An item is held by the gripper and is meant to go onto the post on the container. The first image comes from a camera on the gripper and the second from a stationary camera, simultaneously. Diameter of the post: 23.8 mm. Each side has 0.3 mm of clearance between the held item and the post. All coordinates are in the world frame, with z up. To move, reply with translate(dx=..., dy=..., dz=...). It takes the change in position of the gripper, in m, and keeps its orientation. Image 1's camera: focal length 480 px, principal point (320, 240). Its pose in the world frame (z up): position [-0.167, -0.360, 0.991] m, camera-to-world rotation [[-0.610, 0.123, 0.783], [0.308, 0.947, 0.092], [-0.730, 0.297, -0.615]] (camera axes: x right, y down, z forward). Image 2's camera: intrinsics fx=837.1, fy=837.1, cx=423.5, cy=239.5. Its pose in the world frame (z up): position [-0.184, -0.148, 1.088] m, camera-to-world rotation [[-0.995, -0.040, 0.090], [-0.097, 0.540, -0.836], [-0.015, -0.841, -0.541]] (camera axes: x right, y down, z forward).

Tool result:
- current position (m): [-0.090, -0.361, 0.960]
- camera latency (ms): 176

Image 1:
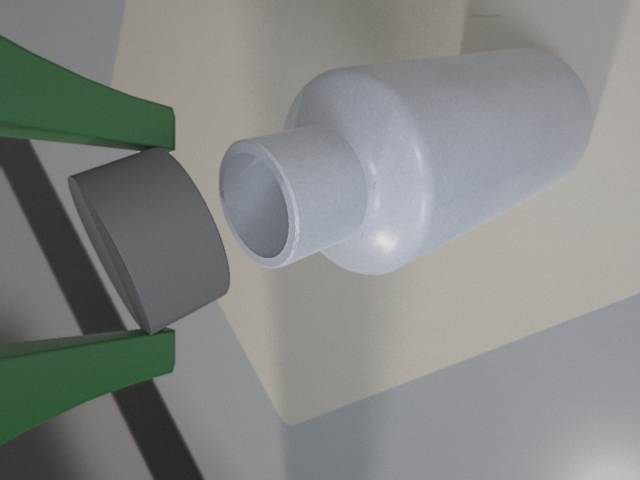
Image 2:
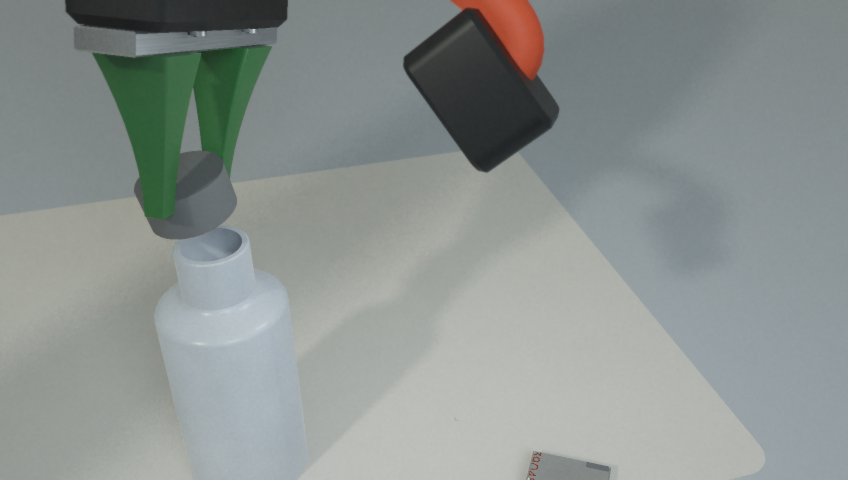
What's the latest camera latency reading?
176 ms

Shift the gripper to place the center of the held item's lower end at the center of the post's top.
translate(dx=-0.004, dy=0.001, dz=-0.011)
